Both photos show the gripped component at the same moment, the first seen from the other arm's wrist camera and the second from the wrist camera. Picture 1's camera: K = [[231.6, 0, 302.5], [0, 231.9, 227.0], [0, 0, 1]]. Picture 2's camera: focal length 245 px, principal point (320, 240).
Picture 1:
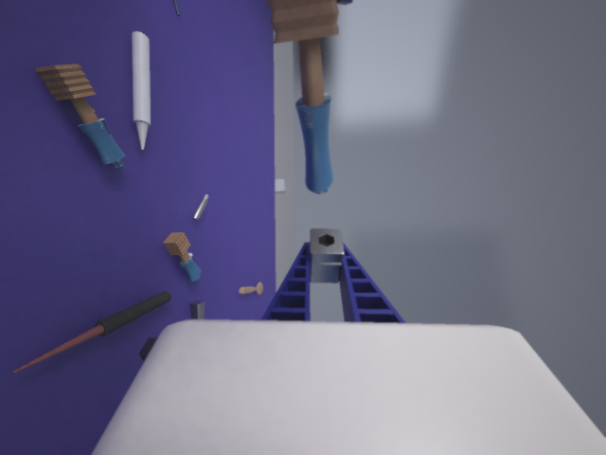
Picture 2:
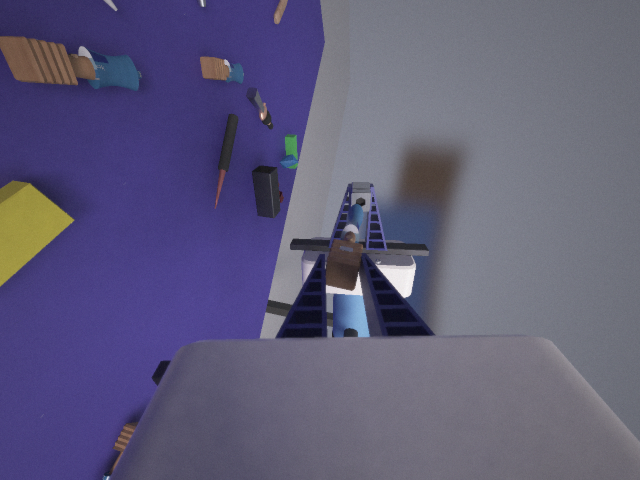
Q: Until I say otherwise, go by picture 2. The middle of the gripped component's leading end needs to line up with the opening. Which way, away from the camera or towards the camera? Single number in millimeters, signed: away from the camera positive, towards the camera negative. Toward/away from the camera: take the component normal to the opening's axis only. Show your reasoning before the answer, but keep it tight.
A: Picture 2: tip at (355, 213), opening at (360, 202)
Picture 1: tip at (320, 189), opening at (326, 239)
Let g be the gap along the axis, d the offset away from picture 2's camera, and s the offset to the right in picture 2
s ≈ -3.7 mm
In picture 2 it looks 7.5 mm out along the axis: 0.42 g + 0.91 d + 0.02 s = 7.5
In picture 1 it looks 19.5 mm out along the axis: 0.7 g - 0.7 d + 0.14 s = 19.5
Solving: g = 25.3 mm, d = -3.3 mm
Answer: 3.3
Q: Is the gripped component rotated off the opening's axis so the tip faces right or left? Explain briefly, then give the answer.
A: Tip at (355, 213)
50 mm back along its center line: (345, 258)
If it were straight, that would be at (356, 259)
The difference has a component of 10.8 px left
At about 1.95 px/mm, that's 10.8 / 1.95 = 5.5 mm
Its tail end leans asin(5.5 / 50) = 6° that way, so its tip points right
Answer: Right
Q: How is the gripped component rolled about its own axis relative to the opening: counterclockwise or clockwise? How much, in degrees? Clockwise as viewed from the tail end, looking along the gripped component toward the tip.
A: Clockwise, 6 degrees
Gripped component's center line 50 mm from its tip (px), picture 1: (307, 22)
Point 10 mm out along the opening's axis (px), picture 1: (327, 223)
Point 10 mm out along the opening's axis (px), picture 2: (360, 208)
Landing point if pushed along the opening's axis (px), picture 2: (355, 198)
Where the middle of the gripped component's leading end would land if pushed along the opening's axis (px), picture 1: (317, 235)
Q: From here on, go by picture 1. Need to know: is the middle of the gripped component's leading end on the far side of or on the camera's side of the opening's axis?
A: Far side
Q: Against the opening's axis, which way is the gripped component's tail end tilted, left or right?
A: Left
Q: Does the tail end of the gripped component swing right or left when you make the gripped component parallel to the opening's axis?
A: Right
